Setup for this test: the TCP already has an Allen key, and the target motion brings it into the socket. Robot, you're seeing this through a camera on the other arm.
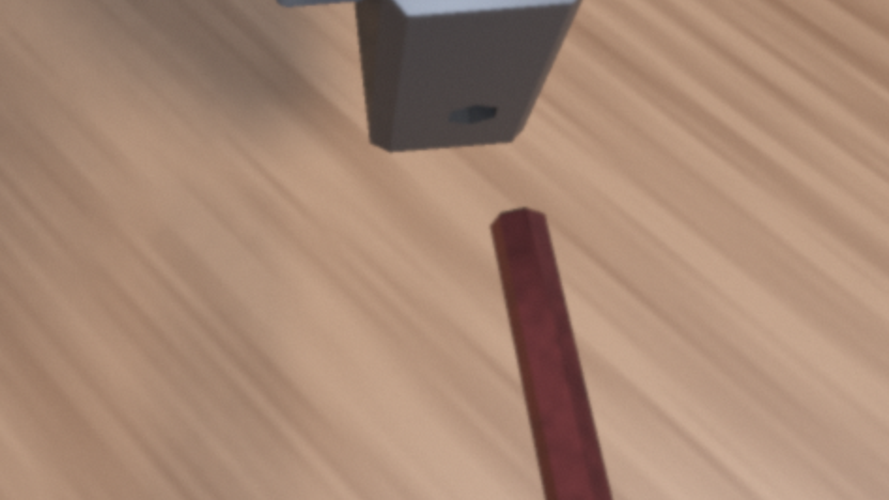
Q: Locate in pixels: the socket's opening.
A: (472, 114)
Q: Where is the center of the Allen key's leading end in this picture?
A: (516, 216)
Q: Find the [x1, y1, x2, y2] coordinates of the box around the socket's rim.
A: [448, 105, 497, 124]
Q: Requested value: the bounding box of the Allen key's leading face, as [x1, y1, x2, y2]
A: [489, 205, 543, 227]
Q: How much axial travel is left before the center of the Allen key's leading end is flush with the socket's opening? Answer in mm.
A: 10.2 mm
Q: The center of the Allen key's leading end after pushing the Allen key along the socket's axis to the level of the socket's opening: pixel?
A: (492, 80)
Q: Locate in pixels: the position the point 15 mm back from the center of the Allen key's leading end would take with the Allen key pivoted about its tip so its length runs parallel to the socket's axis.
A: (558, 456)
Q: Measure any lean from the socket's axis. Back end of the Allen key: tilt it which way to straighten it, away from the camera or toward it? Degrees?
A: Away from the camera, 6.8°
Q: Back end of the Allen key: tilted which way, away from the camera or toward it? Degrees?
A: Toward the camera, 6.8°
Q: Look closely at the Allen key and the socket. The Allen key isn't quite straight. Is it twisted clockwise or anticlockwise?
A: clockwise
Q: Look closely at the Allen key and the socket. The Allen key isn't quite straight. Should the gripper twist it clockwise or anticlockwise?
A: anticlockwise
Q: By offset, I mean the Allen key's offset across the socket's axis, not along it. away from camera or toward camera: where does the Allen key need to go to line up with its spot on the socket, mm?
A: away from camera, 6.7 mm
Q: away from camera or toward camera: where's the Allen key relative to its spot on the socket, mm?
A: toward camera, 6.7 mm
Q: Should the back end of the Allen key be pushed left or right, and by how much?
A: Left, 2.2°
